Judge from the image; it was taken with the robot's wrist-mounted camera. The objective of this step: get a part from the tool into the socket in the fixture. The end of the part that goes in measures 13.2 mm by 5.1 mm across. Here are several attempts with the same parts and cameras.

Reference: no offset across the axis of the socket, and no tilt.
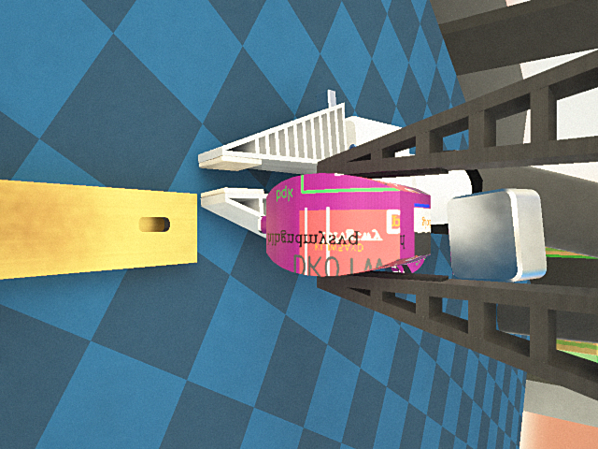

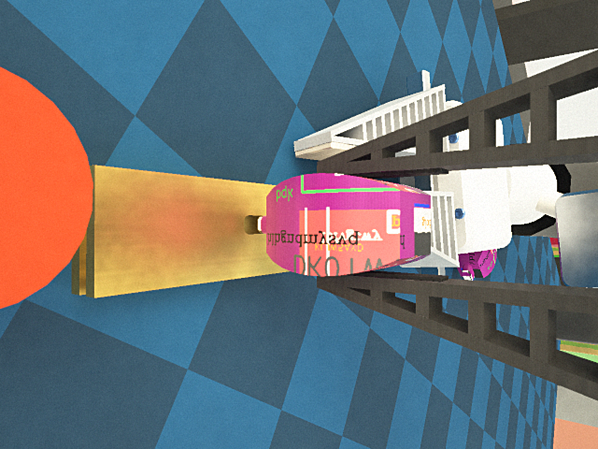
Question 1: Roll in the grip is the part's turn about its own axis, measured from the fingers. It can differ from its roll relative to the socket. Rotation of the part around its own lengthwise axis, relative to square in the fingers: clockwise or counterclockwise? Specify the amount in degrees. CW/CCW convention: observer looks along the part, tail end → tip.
0.0 degrees
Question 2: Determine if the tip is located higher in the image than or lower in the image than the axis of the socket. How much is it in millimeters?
Higher, 0.1 mm
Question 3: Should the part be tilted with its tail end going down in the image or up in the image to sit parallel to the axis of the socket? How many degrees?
Down, 0.2 degrees
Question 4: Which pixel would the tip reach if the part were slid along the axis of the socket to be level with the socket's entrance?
[259, 224]

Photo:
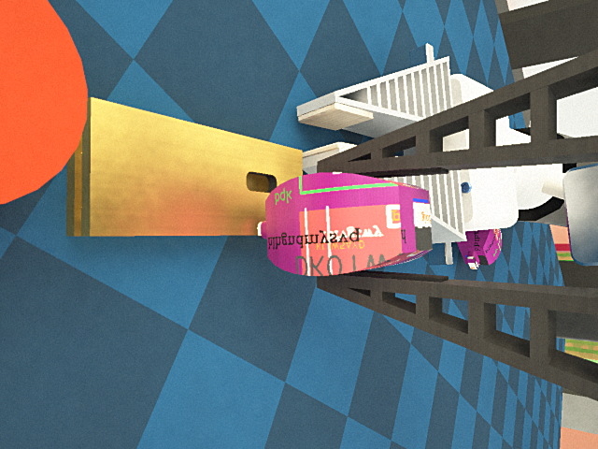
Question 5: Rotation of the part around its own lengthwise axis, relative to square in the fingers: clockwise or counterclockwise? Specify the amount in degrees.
0.0 degrees
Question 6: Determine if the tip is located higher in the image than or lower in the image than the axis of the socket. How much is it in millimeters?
Lower, 14.0 mm
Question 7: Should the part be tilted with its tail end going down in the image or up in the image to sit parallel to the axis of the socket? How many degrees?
Down, 2.8 degrees
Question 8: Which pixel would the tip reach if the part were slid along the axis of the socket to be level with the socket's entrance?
[268, 230]

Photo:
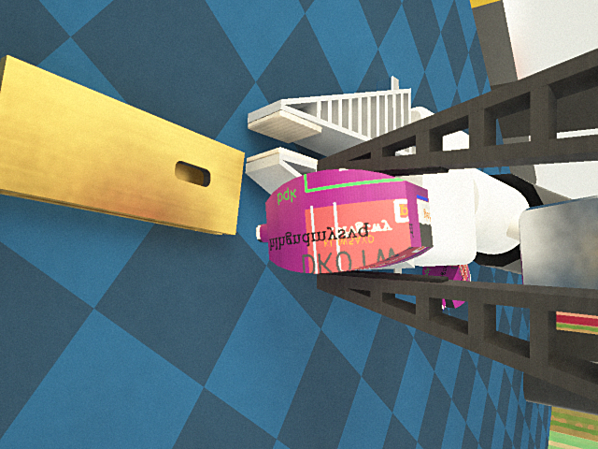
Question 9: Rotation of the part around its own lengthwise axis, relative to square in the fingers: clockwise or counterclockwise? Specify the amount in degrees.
Clockwise, 2.5 degrees
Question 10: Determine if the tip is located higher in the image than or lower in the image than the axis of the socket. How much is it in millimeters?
Lower, 18.3 mm
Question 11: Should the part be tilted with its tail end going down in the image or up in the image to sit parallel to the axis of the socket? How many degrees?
Down, 5.9 degrees
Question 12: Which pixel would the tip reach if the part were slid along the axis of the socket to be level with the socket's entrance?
[223, 233]

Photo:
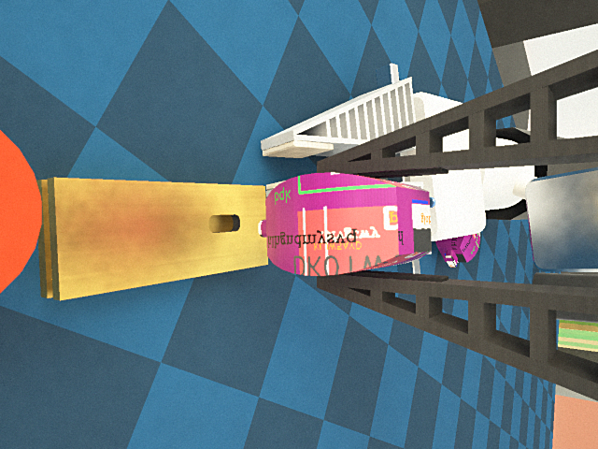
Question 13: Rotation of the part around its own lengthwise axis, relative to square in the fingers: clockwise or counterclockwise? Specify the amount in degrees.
0.0 degrees
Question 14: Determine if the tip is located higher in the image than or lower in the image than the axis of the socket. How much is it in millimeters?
Lower, 1.8 mm
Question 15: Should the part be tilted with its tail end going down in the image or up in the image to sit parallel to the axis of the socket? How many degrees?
Down, 1.8 degrees
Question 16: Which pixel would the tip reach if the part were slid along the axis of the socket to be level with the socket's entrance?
[229, 228]

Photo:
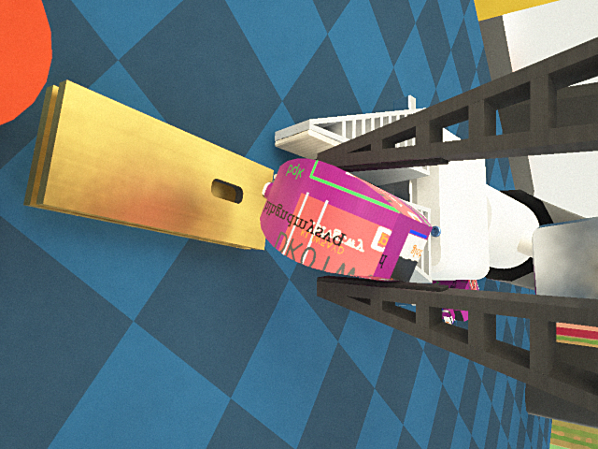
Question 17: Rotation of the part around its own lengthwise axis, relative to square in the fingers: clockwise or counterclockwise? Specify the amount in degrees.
Clockwise, 10.5 degrees
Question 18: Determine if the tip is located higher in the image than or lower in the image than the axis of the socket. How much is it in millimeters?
Lower, 1.4 mm
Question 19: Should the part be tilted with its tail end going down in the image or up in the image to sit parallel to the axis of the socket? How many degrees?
Up, 19.4 degrees
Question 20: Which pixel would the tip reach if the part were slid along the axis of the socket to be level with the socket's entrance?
[241, 195]

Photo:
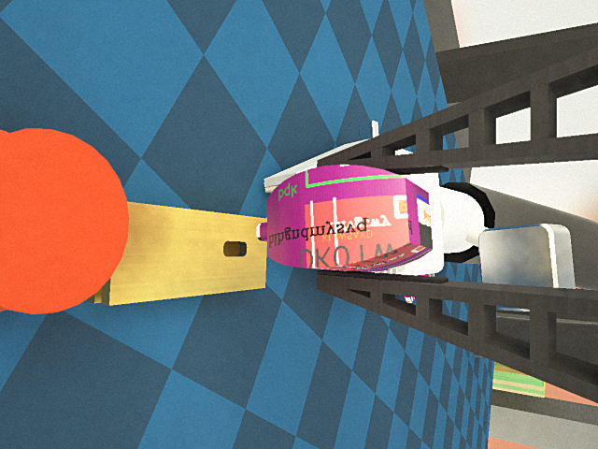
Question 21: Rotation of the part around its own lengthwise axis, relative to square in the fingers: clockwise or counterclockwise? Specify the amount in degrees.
Clockwise, 7.0 degrees
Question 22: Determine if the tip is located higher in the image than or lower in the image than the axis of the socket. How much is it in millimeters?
Higher, 5.2 mm
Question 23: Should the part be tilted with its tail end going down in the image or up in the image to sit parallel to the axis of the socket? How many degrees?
Down, 6.7 degrees
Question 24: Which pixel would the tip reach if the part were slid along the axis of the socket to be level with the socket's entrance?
[196, 232]

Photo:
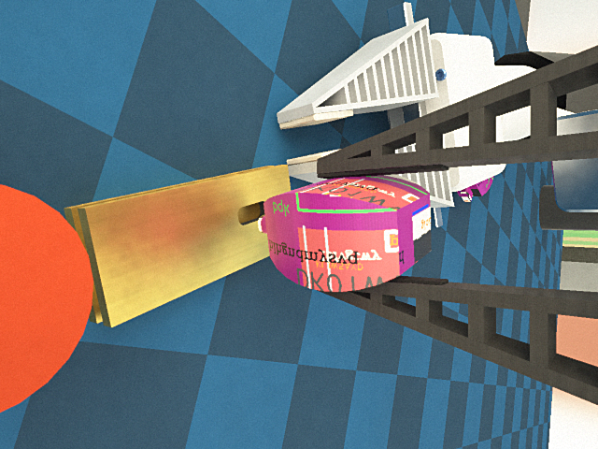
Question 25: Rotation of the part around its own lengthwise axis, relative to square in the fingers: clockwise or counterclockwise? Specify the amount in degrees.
Counterclockwise, 14.6 degrees
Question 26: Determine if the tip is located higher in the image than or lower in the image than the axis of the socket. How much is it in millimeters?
Lower, 2.1 mm
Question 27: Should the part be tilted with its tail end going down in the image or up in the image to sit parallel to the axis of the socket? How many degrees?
Up, 2.5 degrees
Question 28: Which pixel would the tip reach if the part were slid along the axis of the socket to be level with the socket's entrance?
[250, 219]
